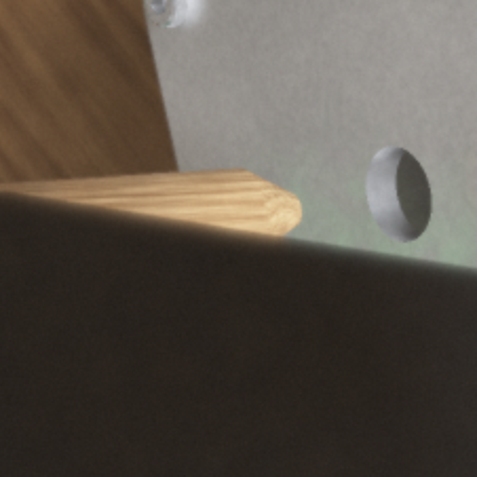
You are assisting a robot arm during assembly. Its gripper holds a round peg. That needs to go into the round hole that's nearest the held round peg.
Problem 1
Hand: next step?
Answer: Tilt the round peg's back end 2° down in the image and 10° toward the camera, pivoting on its tip. Shift the round peg 1.0 mm toward the camera. Then slide it straight in.
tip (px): (293, 209)
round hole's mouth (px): (398, 194)
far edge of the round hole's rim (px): (367, 197)
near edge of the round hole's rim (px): (430, 190)
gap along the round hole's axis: 9.8 mm
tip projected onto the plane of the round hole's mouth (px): (390, 198)
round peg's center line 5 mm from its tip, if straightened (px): (242, 215)
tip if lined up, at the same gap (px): (301, 204)
